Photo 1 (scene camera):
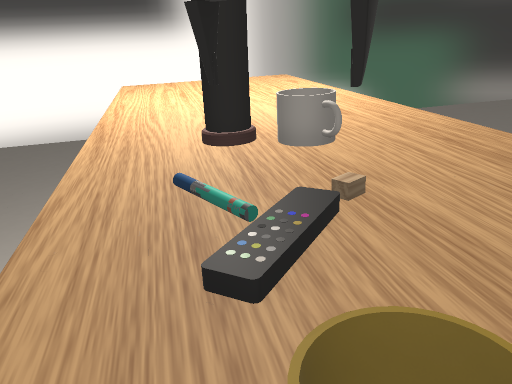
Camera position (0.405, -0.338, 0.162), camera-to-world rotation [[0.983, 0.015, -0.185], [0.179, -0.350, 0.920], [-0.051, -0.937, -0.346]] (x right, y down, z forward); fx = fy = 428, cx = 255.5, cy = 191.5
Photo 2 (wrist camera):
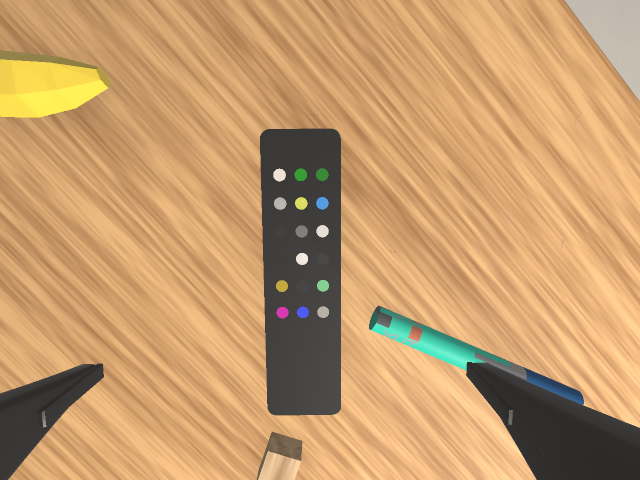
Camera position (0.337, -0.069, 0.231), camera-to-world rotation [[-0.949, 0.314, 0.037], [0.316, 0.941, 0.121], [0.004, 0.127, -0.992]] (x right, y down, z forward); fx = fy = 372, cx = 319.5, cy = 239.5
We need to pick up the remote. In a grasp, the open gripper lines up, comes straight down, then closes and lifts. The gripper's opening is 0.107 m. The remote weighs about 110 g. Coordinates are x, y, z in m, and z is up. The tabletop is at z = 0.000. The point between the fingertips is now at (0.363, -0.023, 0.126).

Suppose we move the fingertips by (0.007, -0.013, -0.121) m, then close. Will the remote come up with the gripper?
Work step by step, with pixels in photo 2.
Open fingertips: (197, 262) and (371, 261)
Their height above the table: 0.005 m
Way in: clear.
The fingers overlap it by 0.013 m from their tips.
Width at the pads: 0.045 m
Once gripped, the pads press on it head-on.
Weight: about 110 g
Center of mass: (303, 275), 0.009 m horizontally from the middle of where it's gripped
The pads can hold that.
Answer: Yes.
